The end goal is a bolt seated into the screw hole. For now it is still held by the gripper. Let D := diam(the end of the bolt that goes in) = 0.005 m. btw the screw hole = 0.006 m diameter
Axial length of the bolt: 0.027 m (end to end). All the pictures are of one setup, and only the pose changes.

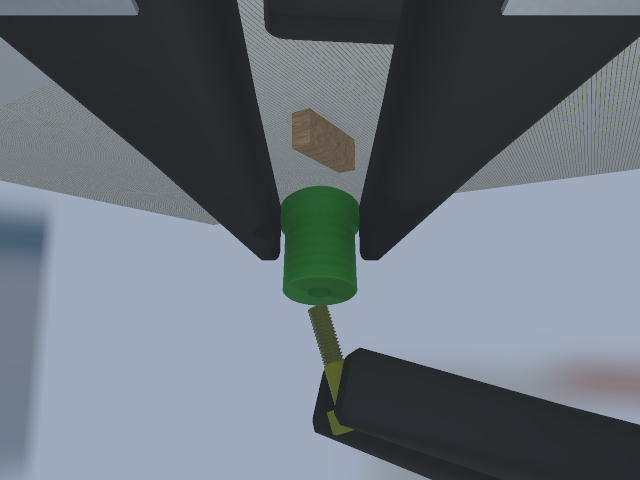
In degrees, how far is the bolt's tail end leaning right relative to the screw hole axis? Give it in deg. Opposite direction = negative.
17
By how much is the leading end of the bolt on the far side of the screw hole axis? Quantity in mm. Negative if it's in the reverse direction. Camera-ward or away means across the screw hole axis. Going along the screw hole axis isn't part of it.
1.1
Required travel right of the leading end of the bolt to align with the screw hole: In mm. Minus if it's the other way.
0.6

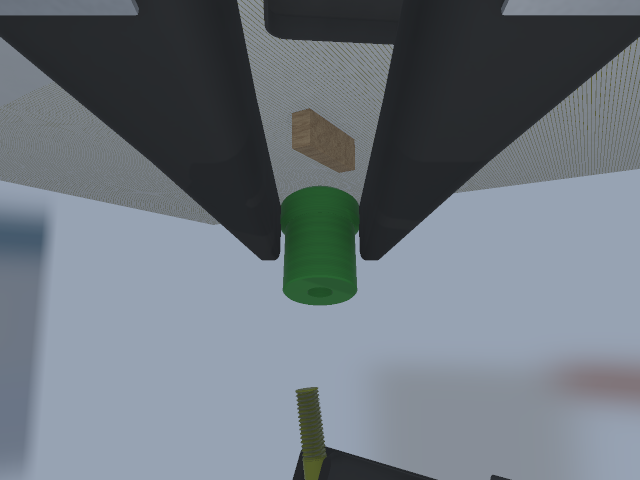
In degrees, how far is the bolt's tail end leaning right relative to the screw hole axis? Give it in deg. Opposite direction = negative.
8
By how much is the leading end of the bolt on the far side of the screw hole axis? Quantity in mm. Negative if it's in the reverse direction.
-1.2
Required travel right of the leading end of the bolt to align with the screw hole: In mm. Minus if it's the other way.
2.8

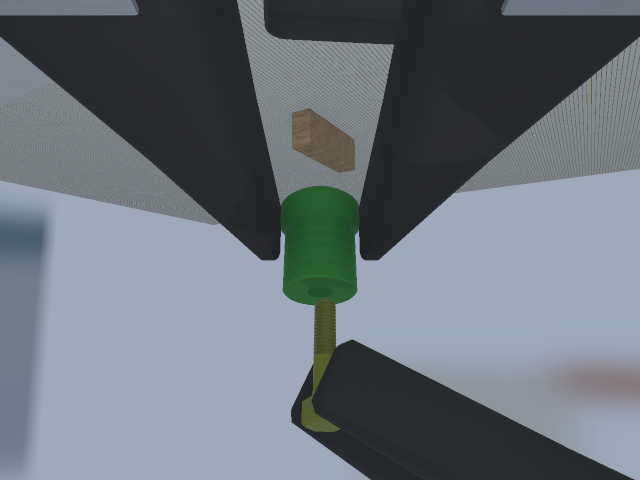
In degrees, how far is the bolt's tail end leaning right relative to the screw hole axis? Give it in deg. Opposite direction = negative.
-1
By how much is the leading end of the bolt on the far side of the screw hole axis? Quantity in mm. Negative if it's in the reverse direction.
0.5
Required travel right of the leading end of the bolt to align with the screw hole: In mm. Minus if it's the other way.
-1.2

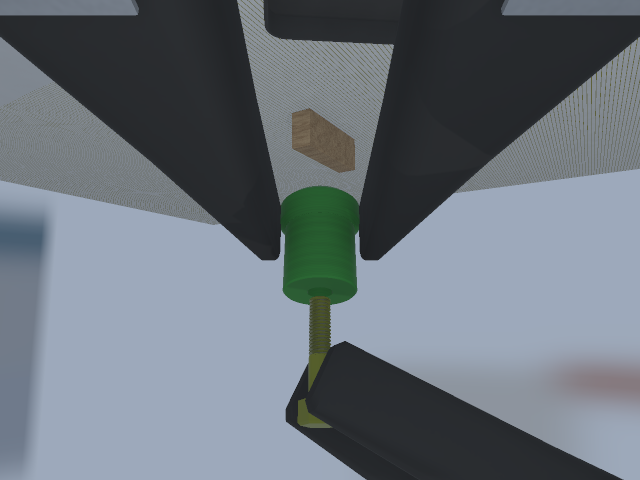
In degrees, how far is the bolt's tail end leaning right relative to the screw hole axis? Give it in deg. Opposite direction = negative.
0
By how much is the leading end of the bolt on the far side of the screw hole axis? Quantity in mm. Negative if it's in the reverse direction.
0.0
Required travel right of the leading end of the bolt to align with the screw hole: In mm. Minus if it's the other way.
0.0

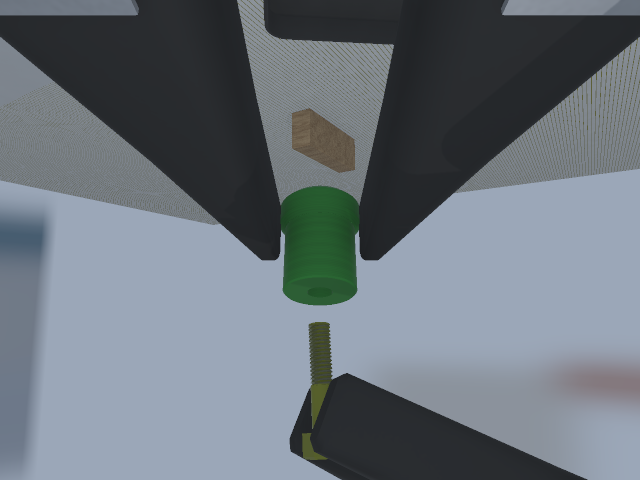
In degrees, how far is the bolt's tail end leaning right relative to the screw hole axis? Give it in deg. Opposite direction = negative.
3
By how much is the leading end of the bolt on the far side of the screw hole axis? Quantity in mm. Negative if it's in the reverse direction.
-0.2
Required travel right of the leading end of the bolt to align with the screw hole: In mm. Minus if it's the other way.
0.2

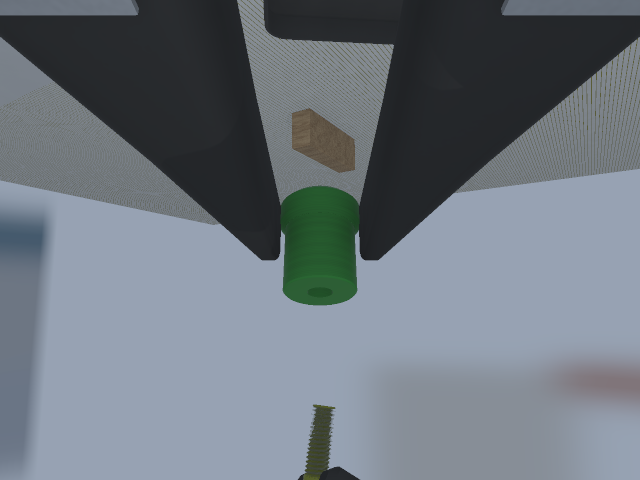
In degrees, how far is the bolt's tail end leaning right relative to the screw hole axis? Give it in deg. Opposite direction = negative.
-7
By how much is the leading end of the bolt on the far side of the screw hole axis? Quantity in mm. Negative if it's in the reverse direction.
1.5
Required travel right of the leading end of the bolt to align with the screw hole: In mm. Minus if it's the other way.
-0.9

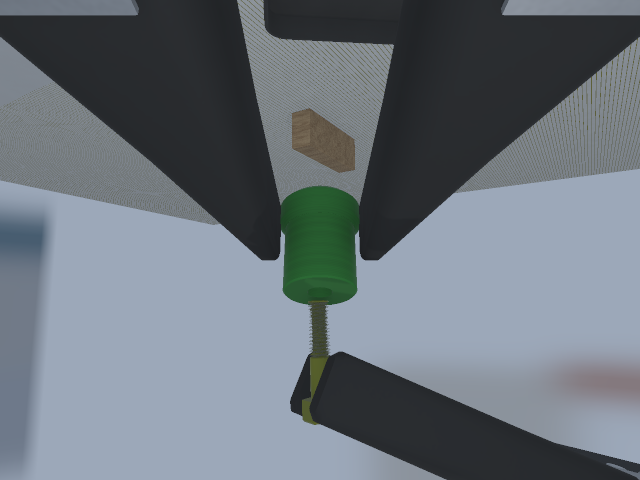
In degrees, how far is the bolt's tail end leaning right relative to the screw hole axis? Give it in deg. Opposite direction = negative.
2
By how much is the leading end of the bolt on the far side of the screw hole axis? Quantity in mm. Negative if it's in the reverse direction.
3.1
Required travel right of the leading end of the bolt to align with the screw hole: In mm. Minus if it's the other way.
0.4

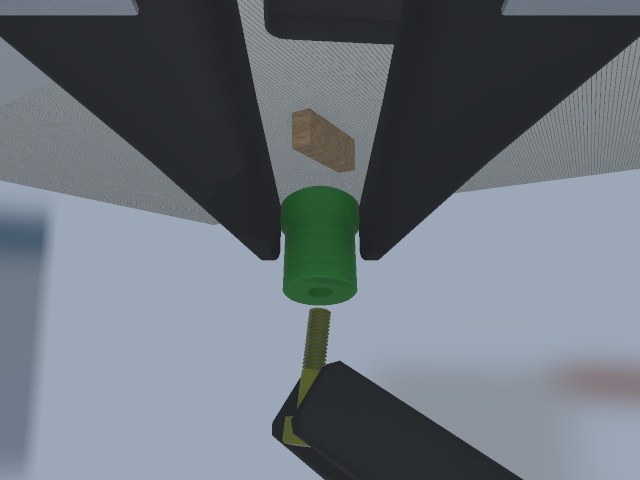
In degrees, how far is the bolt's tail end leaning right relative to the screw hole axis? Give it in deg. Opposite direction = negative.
-6
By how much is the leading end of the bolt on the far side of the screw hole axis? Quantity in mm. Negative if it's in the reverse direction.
-3.4
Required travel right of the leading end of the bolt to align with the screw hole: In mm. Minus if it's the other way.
0.0
